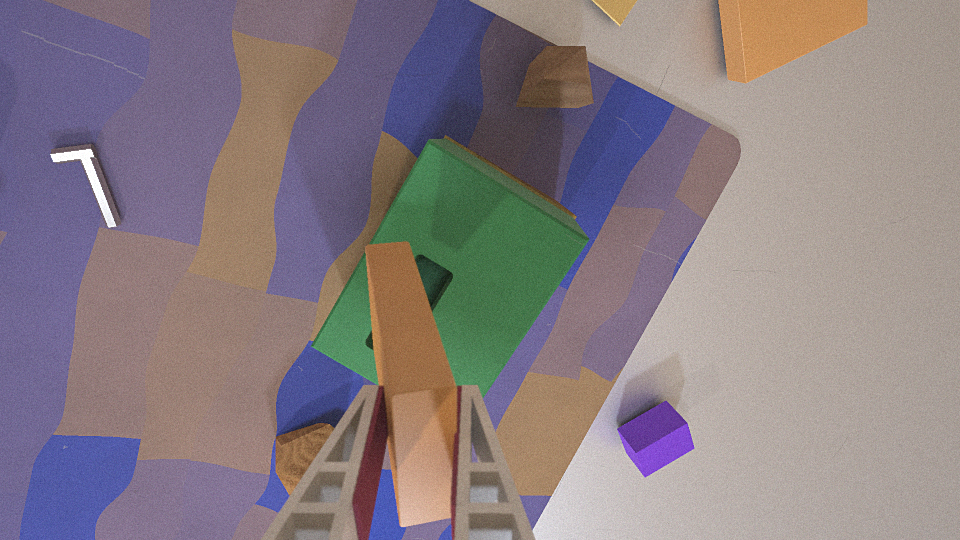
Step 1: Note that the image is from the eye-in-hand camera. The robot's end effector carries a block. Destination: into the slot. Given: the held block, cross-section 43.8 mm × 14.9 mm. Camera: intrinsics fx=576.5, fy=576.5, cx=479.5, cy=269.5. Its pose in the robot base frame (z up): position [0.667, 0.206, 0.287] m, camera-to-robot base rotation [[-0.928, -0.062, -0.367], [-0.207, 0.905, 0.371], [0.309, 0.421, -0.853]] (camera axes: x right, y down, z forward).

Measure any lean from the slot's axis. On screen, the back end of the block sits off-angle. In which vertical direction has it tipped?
Down
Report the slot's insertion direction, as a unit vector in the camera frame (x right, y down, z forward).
[0.05, -0.23, 0.97]
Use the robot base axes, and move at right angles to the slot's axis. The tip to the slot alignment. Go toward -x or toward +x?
-x
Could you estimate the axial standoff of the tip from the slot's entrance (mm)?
28.9 mm
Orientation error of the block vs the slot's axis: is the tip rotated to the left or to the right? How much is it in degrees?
Left, 17°
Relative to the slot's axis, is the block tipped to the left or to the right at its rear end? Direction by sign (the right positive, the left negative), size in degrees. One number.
17
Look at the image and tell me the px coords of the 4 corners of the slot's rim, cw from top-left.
[418, 252], [455, 274], [399, 365], [363, 344]
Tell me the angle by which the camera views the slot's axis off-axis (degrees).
20°
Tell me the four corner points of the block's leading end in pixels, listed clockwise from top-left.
[364, 244], [409, 240], [413, 346], [373, 351]
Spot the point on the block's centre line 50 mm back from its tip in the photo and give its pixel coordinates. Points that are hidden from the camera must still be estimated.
[410, 387]
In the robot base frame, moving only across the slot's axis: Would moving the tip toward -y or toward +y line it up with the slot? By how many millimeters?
+y, 12.6 mm
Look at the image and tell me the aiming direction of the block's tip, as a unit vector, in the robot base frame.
[-0.06, -0.05, -1.00]
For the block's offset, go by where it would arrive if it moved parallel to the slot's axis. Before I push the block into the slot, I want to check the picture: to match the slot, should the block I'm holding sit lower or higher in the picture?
lower
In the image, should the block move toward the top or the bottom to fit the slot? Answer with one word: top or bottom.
bottom
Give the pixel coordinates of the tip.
[390, 298]
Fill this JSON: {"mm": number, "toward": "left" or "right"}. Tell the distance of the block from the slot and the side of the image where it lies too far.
{"mm": 0.9, "toward": "left"}
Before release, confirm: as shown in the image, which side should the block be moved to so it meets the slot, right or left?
Right
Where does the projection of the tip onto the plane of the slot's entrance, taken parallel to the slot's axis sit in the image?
[405, 278]
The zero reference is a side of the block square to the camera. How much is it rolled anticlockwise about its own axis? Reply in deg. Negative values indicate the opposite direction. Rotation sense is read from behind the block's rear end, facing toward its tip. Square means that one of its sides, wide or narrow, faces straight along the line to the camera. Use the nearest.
-8
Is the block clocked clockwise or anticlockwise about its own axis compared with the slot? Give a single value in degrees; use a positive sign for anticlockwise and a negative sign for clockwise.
32
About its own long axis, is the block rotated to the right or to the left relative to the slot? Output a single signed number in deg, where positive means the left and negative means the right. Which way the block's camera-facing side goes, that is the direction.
32
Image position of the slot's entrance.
[408, 310]
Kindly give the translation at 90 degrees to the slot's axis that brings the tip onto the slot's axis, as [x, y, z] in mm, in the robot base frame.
[-2.7, 12.6, 3.2]
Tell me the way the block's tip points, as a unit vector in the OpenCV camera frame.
[-0.24, -0.46, 0.85]
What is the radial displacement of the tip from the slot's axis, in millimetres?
13.2 mm
